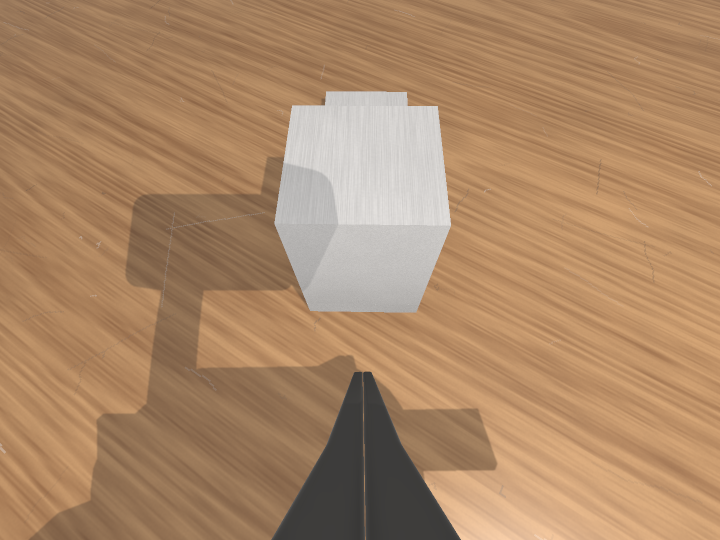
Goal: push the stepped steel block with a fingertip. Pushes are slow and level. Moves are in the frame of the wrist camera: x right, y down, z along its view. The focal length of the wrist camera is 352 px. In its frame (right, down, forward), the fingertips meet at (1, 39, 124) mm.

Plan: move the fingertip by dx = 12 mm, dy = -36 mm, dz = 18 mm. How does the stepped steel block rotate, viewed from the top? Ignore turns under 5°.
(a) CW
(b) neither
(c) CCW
c

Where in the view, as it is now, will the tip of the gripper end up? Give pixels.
(393, 277)

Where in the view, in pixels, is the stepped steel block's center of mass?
(364, 205)
